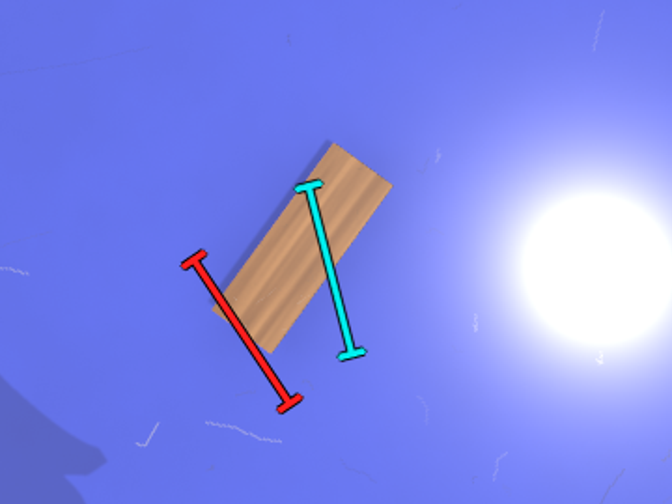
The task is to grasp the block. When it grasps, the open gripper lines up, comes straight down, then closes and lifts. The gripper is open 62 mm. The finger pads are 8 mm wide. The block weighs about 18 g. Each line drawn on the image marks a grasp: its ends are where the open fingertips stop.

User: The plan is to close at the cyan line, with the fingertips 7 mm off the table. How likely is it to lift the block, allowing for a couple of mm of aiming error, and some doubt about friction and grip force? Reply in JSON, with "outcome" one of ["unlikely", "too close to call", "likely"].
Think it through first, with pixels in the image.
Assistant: Open fingertips: [308, 186] and [351, 354]
Way in: a finger hits the block at [300, 187].
Answer: {"outcome": "unlikely"}
